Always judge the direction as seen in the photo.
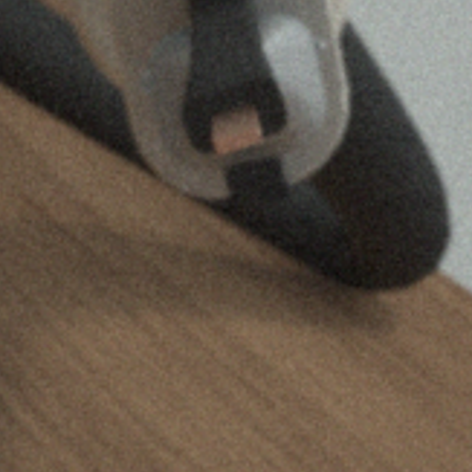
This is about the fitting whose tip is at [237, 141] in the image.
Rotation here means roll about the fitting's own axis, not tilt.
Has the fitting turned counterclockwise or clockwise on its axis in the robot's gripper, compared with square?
Counterclockwise
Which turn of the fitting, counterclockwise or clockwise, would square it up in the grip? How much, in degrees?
7 deg clockwise
